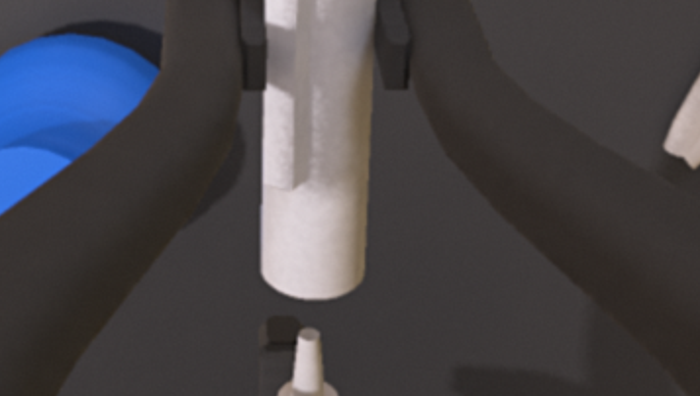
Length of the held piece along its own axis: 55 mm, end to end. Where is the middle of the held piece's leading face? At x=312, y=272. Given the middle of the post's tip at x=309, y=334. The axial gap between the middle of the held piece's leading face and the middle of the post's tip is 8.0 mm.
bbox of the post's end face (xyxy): [298, 328, 319, 340]
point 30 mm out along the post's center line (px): x=314, y=30
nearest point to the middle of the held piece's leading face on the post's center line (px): x=310, y=258
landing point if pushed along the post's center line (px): x=311, y=348
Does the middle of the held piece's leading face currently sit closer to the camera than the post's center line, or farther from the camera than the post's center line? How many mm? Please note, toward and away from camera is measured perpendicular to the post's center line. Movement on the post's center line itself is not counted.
closer, 2.0 mm
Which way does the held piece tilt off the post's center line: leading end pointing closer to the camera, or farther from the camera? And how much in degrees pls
closer, 1.5°
